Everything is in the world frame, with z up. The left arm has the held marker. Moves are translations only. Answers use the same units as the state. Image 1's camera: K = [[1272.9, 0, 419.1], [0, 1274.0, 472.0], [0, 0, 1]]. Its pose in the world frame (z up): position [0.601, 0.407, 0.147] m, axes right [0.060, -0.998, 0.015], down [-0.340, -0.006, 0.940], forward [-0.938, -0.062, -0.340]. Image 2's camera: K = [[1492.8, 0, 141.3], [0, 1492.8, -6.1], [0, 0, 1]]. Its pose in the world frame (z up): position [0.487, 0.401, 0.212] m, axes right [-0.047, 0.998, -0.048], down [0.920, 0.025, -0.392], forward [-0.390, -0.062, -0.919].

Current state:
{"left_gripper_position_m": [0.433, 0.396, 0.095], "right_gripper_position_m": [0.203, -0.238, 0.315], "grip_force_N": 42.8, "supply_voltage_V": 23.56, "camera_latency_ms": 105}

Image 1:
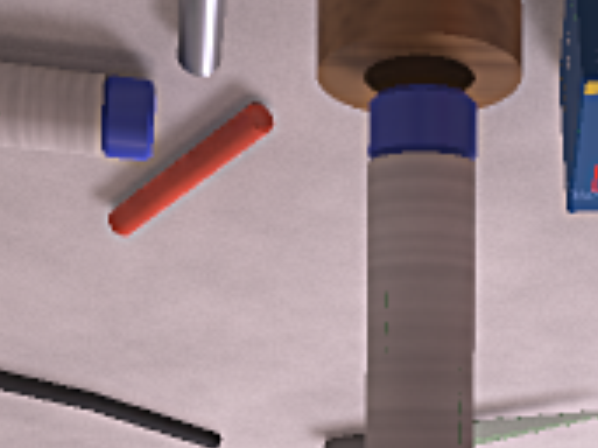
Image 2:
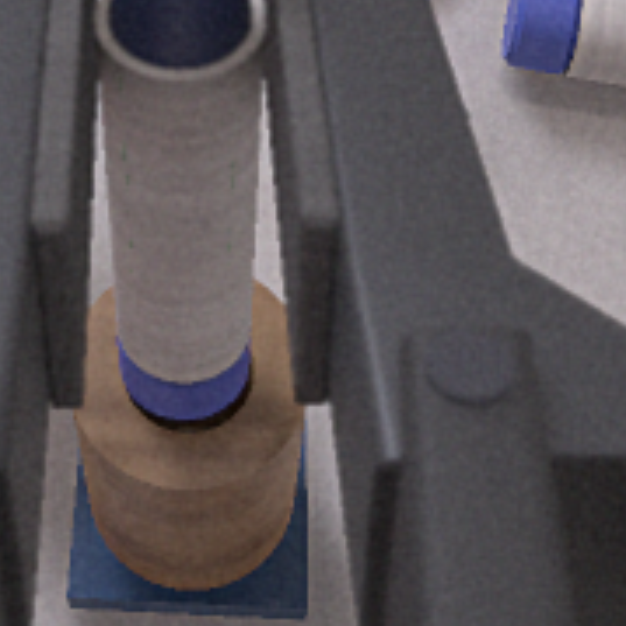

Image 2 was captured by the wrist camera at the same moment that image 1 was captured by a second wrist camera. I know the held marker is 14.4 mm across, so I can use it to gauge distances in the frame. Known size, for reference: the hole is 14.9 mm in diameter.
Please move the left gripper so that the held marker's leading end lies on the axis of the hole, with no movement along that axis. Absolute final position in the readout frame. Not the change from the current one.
[0.432, 0.396, 0.095]
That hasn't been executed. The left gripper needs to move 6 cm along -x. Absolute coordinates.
[0.373, 0.396, 0.095]
